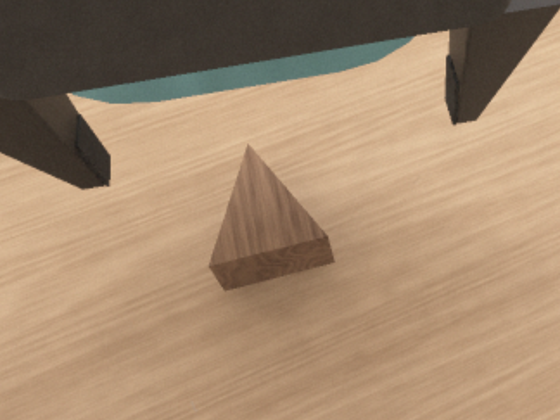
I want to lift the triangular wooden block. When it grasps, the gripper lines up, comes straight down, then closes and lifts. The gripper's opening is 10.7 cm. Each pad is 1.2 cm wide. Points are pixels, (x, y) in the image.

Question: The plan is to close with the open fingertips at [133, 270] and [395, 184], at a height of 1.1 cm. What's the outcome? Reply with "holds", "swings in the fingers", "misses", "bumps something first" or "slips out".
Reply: holds
